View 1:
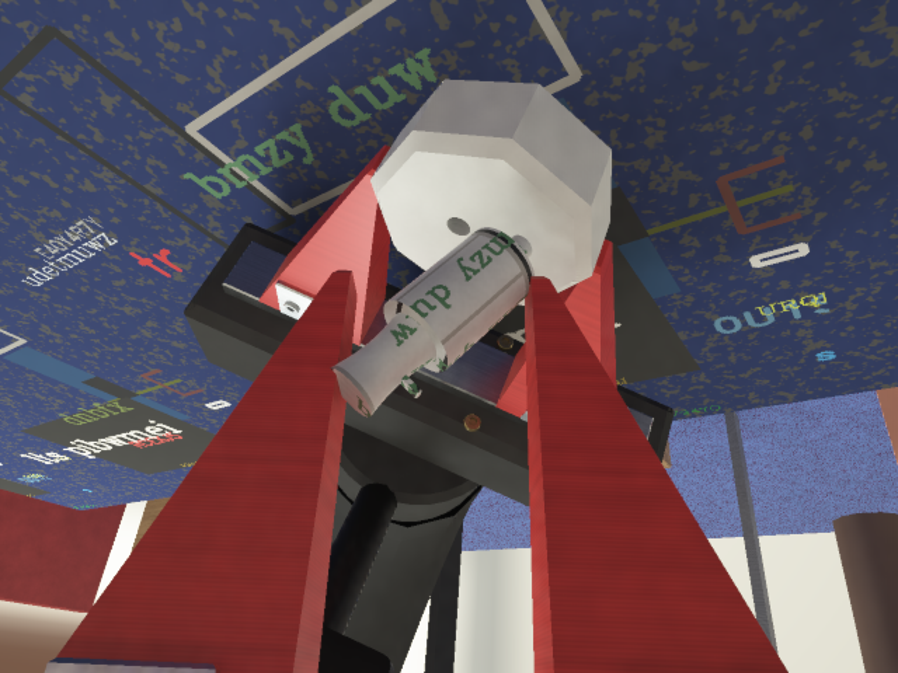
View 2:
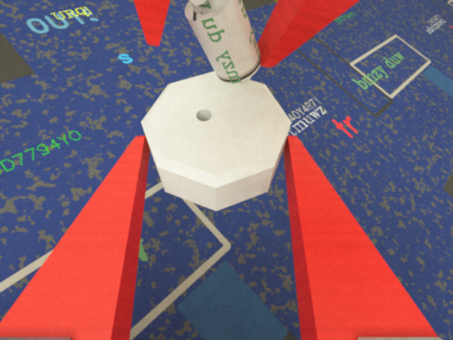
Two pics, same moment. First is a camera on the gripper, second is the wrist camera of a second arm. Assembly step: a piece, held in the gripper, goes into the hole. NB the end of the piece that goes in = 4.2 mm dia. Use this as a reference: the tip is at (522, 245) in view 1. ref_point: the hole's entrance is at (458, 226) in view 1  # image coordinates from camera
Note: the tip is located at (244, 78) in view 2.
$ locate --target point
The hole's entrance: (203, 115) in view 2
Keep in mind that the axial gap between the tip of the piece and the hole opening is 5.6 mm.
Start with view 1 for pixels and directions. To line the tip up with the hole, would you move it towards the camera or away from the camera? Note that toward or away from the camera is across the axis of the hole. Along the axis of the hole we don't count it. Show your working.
View 1: tip at (522, 245), hole at (458, 226)
View 2: tip at (244, 78), hole at (203, 115)
Let g be the gap along the axis, d the offset away from view 1's camera, and s the offset to the right in view 1
s ≈ 11.1 mm
In view 1 it looks -1.9 mm out along the axis: 0.78 g + 0.62 d - 0.04 s = -1.9
In view 2 it looks 9.6 mm out along the axis: 0.67 g - 0.74 d - 0.09 s = 9.6
Solving: g = 5.5 mm, d = -9.3 mm
Answer: Away

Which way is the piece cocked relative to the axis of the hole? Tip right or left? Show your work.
Tip at (522, 245)
30 mm back along its center line: (386, 361)
If it were straight, that would be at (454, 404)
The difference has a component of 79.8 px left
At about 7.26 px/mm, that's 79.8 / 7.26 = 11.0 mm
Its tail end leans asin(11.0 / 30) = 22° that way, so its tip points right
Answer: Right

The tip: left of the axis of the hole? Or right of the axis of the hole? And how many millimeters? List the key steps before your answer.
Tip at (522, 245), hole at (458, 226)
Gap along the axis ≈ 5.6 mm
Pushed straight in, it lands at (532, 221)
Its miss has a component of 64.9 px right
Scale that way ≈ 5.87 px/mm
Offset = 64.9 / 5.87 = 11.1 mm
Answer: Right, 11.1 mm
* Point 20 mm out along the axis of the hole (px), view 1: (414, 313)
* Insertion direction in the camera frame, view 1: [0.37, -0.79, 0.49]
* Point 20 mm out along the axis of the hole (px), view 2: (199, 56)
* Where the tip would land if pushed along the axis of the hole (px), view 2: (243, 93)

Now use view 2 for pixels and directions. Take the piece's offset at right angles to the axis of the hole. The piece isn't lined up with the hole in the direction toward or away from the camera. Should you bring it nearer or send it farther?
Nearer

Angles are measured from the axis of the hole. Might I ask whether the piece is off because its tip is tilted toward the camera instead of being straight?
No
